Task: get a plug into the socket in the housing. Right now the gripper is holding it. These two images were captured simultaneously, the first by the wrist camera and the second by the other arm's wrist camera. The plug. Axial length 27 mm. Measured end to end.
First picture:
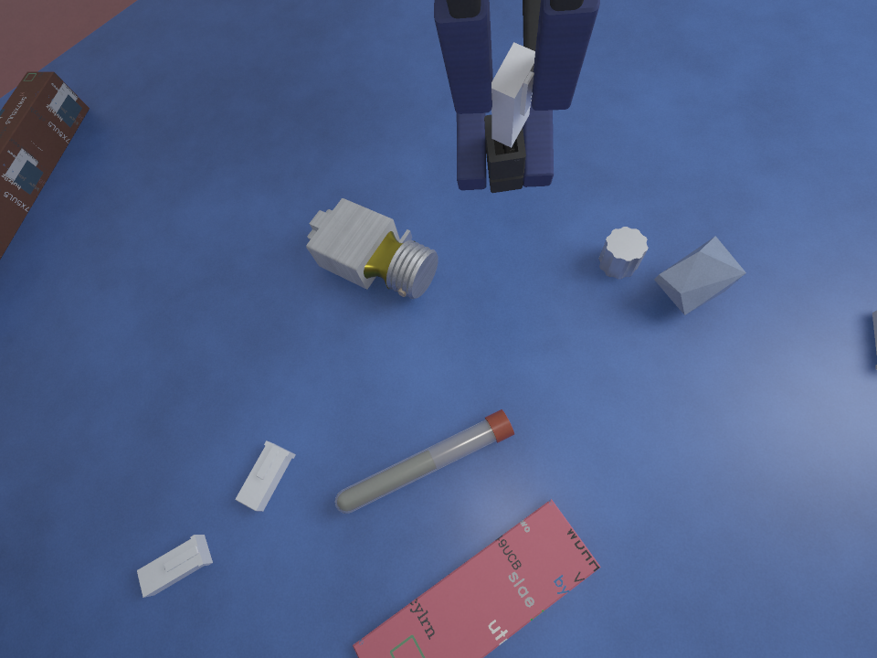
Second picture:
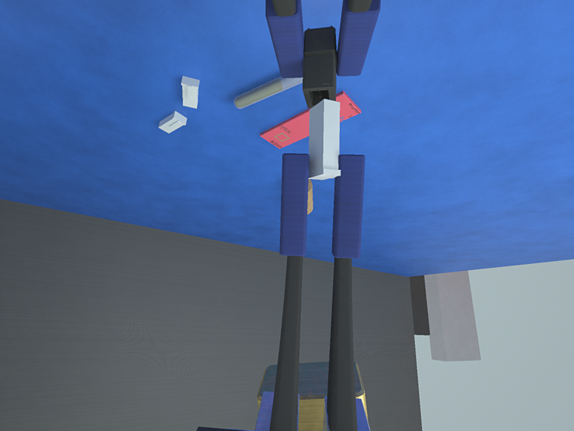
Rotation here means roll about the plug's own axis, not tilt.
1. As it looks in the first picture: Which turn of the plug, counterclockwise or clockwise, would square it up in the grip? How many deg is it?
Counterclockwise, 27°
